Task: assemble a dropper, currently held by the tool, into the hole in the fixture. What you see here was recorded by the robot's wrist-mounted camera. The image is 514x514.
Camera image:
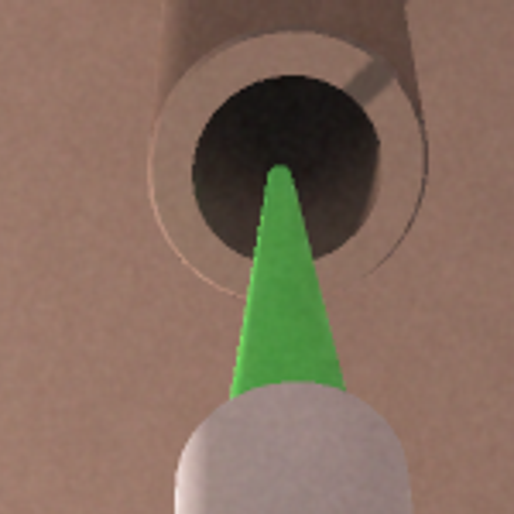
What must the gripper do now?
It's lined up and straight, so slide it straight in.
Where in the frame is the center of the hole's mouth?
(287, 173)
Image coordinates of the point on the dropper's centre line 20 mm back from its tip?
(284, 297)
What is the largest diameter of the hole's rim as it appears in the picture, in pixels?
194
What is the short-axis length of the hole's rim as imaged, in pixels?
185
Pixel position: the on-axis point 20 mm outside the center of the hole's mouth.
(291, 291)
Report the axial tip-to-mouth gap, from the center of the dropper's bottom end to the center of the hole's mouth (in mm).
1.7
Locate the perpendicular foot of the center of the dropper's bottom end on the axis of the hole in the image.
(287, 182)
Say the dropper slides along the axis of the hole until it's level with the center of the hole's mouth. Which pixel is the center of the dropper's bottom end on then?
(279, 167)
